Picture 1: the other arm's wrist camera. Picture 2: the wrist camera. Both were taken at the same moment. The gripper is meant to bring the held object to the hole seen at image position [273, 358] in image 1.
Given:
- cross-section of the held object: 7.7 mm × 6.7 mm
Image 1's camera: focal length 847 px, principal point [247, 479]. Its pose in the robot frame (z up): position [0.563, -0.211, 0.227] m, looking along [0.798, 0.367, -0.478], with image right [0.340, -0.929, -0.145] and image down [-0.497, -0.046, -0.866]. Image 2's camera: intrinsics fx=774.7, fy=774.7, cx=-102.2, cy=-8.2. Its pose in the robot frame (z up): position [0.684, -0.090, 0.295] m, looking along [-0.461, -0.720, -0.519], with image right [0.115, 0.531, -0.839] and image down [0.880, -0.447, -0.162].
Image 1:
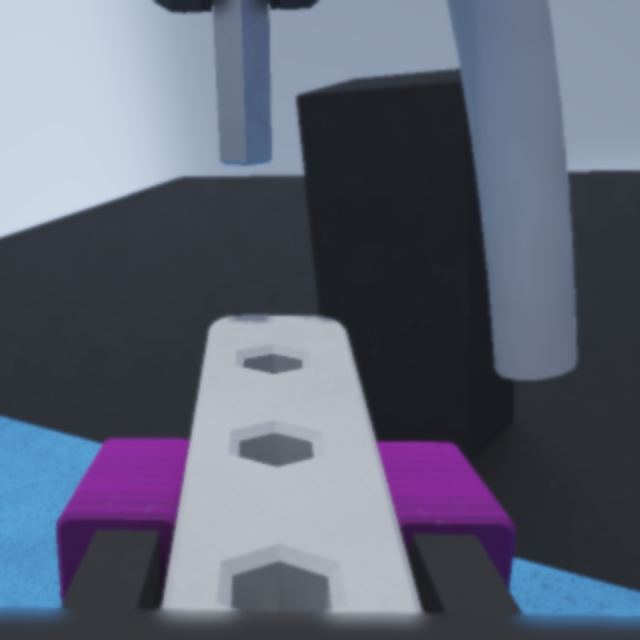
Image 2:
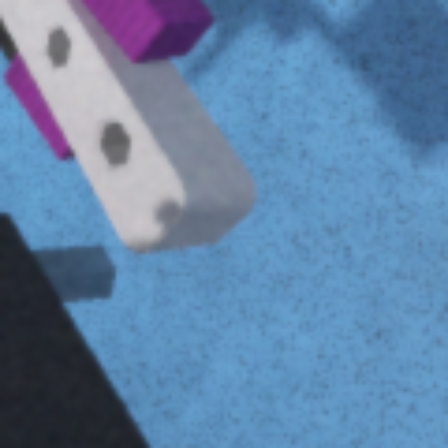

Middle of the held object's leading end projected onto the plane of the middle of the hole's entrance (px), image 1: [245, 300]
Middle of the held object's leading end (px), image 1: [245, 161]
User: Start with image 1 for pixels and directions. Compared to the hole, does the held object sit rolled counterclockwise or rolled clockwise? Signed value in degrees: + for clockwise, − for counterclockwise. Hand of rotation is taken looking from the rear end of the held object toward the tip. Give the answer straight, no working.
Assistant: -2
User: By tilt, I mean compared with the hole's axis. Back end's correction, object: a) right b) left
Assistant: a
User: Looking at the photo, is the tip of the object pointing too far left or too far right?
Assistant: It's pointing too far right.
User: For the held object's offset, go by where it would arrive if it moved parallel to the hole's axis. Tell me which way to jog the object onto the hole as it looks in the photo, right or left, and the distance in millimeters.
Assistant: Right, 3.7 millimeters
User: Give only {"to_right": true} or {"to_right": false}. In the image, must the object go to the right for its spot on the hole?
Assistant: {"to_right": true}
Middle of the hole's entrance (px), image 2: [111, 144]
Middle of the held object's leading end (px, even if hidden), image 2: [99, 271]
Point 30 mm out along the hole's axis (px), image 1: [279, 74]
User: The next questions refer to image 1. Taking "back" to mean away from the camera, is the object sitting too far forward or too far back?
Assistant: too far back
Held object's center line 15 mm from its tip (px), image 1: [241, 31]
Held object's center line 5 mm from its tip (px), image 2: [70, 273]
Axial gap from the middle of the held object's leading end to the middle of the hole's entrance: 18.6 mm
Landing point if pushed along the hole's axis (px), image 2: [198, 256]
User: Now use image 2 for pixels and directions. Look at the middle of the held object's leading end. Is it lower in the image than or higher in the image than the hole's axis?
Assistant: Lower
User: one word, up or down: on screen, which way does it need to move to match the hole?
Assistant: up
